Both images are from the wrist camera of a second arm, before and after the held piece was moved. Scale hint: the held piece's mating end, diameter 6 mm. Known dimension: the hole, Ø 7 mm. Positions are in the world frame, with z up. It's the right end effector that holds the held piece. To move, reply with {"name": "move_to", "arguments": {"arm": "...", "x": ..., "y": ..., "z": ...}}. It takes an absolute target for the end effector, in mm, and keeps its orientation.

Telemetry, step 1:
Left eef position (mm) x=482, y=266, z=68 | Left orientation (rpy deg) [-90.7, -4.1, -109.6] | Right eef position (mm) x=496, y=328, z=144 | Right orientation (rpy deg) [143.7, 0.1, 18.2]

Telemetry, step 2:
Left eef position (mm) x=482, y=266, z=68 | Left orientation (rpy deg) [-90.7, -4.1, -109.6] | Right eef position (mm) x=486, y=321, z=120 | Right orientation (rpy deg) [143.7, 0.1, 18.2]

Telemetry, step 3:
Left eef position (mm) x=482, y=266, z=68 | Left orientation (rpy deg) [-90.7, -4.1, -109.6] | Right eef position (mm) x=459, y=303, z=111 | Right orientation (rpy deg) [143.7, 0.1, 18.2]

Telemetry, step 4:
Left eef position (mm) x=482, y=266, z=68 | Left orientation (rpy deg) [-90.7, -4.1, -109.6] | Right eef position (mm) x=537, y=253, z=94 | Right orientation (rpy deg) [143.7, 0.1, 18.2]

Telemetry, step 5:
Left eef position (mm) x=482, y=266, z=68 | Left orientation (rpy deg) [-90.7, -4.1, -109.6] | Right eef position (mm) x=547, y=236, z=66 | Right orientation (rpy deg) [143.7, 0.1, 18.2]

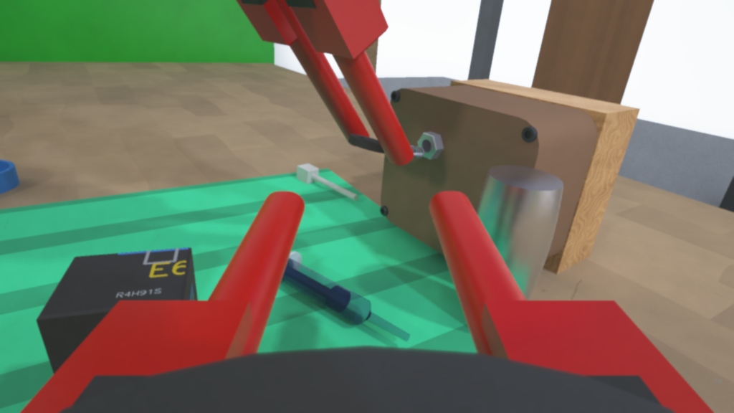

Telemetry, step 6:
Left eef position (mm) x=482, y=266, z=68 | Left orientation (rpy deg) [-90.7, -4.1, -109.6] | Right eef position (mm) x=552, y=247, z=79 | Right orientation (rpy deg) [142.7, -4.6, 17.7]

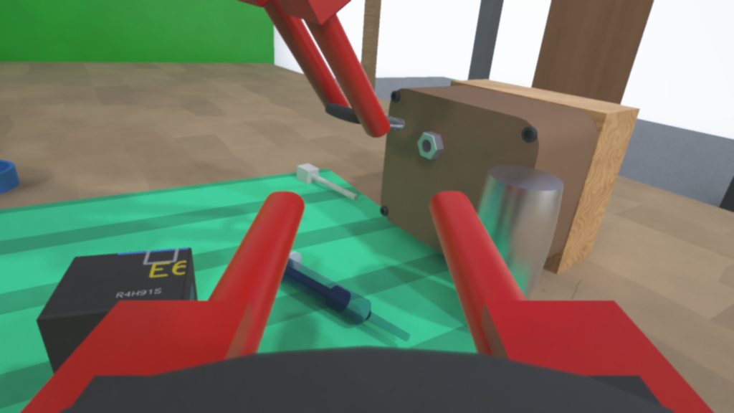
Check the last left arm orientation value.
[-90.7, -4.1, -109.6]
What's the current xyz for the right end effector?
x=552, y=247, z=79
